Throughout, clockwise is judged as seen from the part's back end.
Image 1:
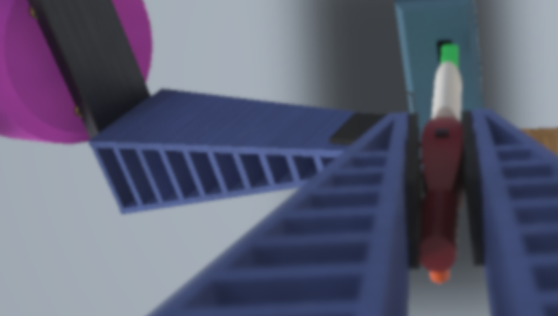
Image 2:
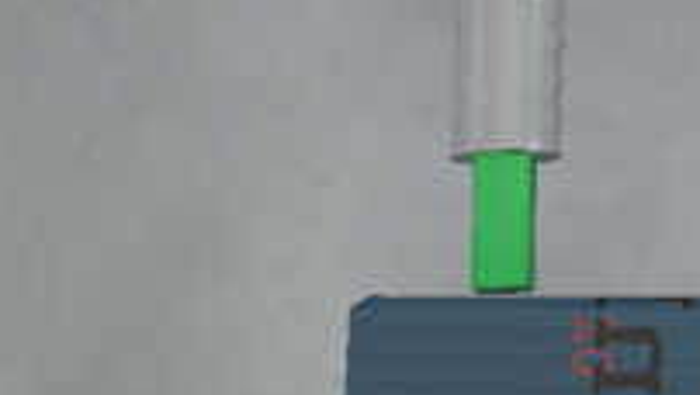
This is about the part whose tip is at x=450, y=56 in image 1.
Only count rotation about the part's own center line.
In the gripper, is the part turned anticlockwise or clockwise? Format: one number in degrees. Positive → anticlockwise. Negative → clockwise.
0
